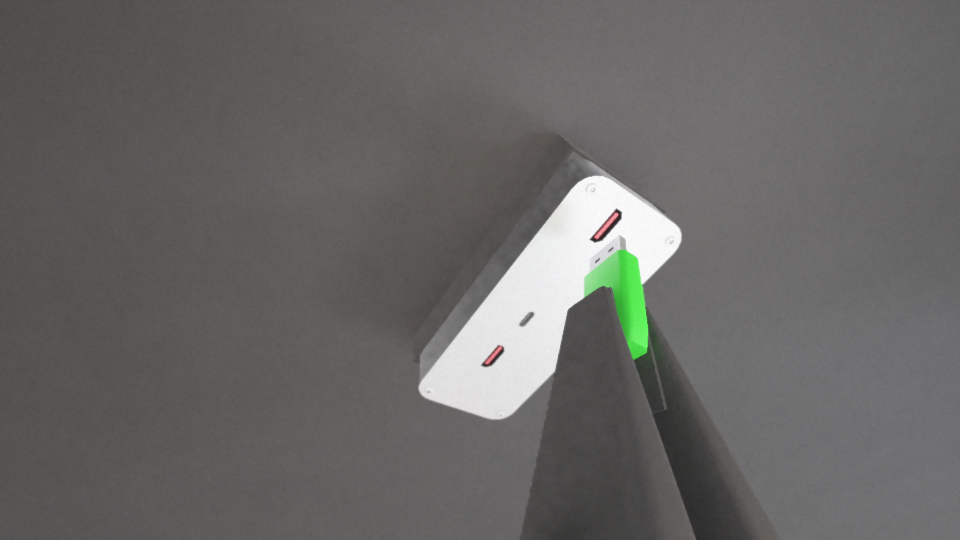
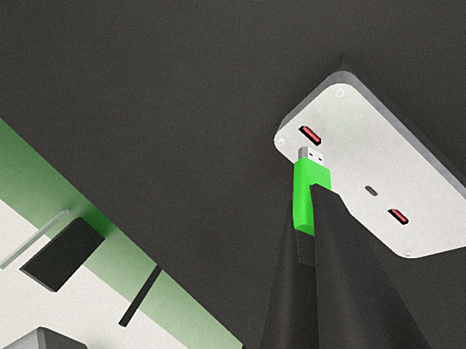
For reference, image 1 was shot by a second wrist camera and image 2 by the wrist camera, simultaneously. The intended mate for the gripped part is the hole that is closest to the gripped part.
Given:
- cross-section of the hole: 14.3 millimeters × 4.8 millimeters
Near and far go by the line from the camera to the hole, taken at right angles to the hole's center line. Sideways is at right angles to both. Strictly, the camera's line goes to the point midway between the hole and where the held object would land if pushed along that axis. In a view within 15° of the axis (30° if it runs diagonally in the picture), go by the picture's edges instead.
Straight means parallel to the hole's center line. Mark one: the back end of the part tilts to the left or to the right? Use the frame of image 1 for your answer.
left

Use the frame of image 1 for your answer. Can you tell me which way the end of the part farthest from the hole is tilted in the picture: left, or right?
Left

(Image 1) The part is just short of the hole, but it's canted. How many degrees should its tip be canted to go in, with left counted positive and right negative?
+20°

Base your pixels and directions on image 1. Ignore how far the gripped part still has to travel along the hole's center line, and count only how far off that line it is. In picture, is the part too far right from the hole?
No
